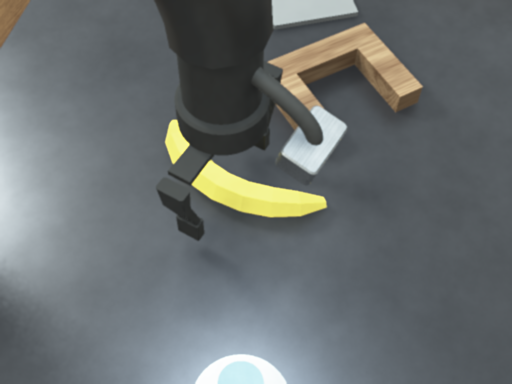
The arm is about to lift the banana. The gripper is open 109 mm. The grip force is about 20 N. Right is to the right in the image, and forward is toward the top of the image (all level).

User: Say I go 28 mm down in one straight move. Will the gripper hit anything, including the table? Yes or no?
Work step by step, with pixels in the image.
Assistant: Path of the gripper's tip: [225, 185] to [226, 201]
Height above the table: 19 mm to -9 mm
After 19 mm, a finger hits the table at [204, 242].
Answer: Yes
